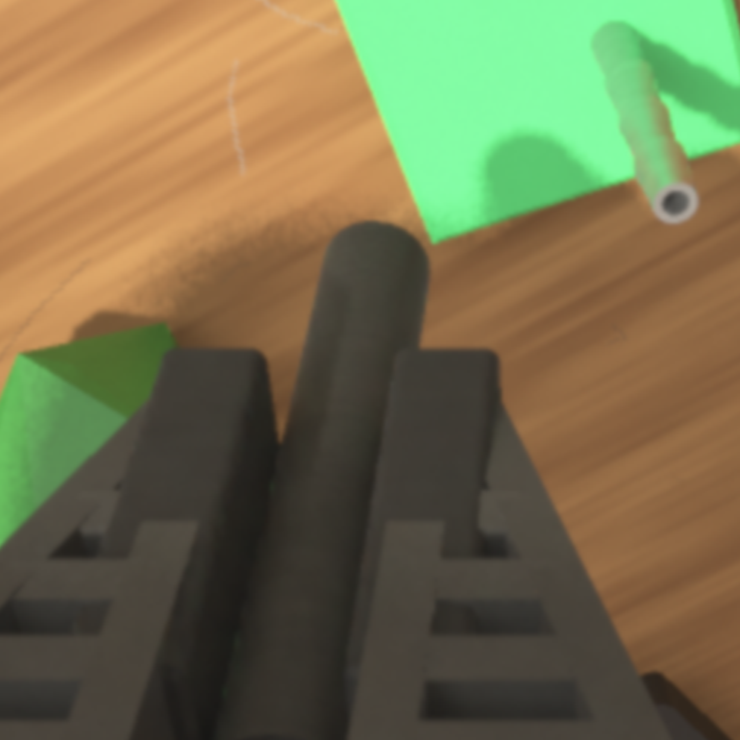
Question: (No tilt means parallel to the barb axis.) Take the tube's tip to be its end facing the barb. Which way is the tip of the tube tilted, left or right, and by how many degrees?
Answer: Right, 9.3 degrees

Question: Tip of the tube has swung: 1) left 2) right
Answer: 2

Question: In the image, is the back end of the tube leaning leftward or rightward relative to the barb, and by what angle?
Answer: Leftward, 9.3°

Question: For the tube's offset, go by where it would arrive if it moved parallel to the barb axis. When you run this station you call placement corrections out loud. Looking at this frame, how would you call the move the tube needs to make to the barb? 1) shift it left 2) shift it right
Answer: 2

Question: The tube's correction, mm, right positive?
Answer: 23.1 mm

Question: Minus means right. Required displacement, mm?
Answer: -23.1 mm
